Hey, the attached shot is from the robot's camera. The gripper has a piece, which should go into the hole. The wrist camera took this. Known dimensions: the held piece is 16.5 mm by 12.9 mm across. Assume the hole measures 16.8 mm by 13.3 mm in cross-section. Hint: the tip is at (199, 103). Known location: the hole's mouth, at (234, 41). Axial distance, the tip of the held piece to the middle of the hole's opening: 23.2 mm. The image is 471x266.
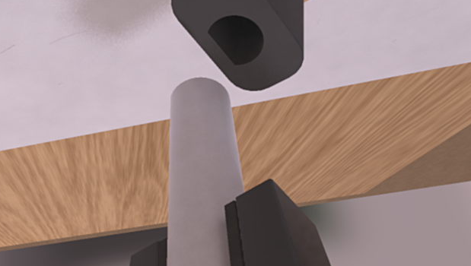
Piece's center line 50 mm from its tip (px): (209, 247)
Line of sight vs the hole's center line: 33°
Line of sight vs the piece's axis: 33°
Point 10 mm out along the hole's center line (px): (231, 60)
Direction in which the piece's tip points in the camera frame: [0.00, -0.63, 0.78]
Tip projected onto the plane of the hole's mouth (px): (210, 55)
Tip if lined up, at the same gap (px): (226, 90)
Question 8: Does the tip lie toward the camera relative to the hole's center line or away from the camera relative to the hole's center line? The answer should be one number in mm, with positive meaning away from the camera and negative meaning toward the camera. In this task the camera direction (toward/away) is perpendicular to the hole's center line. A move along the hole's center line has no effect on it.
6
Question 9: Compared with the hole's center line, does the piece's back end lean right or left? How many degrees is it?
Right, 9°
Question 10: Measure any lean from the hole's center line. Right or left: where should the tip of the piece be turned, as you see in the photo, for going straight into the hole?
right
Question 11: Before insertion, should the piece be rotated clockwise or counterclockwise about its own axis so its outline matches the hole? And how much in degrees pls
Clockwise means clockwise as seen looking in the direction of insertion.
0°
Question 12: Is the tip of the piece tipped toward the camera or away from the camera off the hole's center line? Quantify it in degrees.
Away, 8°
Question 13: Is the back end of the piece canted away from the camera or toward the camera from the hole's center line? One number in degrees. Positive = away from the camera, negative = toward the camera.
-8
